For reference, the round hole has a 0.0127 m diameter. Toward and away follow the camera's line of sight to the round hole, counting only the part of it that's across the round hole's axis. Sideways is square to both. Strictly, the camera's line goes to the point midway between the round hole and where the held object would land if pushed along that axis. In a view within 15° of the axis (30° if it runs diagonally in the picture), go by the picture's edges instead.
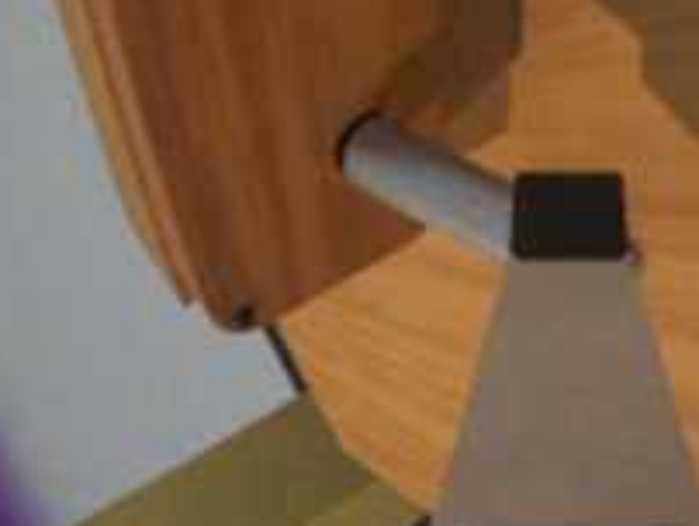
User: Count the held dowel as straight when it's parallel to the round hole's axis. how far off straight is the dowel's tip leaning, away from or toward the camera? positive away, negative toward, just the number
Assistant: -10.6°

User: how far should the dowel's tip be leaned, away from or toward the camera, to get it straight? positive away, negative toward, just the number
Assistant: +10.6°

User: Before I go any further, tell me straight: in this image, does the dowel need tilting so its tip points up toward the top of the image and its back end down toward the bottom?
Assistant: Yes

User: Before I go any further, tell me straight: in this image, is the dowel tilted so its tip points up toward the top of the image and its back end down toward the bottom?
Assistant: No

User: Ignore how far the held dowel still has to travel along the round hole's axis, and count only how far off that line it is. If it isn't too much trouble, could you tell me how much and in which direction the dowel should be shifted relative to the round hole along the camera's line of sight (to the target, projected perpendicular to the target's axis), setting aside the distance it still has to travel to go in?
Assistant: 2.2 mm away from the camera

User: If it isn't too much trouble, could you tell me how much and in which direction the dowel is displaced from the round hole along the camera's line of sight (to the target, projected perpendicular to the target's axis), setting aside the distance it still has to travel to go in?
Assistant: 2.2 mm toward the camera

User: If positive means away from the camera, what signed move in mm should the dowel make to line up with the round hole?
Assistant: +2.2 mm
